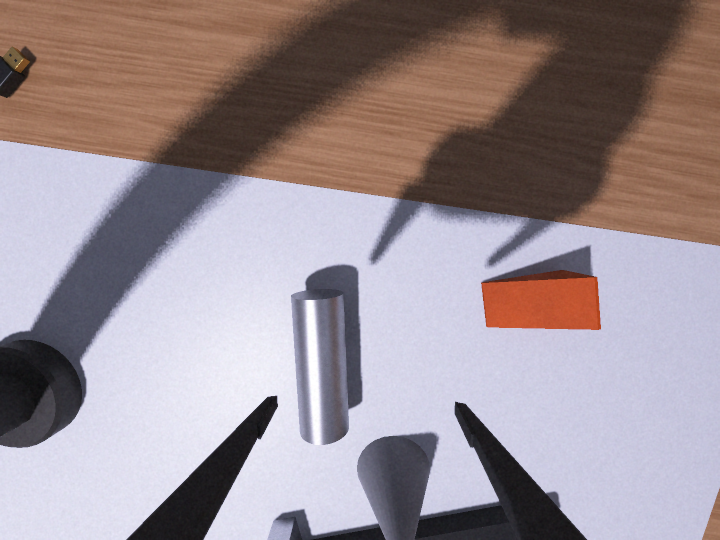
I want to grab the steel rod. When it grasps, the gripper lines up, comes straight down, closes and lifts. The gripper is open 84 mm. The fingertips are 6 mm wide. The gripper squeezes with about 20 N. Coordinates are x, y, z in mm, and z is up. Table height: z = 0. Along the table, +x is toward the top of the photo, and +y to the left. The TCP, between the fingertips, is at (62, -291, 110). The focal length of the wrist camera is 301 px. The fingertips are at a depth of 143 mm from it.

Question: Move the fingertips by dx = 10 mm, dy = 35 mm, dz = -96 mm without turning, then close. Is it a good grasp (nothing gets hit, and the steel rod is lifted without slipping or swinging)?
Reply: No.

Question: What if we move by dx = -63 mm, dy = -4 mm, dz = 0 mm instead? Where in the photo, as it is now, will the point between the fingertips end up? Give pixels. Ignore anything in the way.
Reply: (374, 520)

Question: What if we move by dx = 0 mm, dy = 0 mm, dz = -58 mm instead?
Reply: (366, 354)
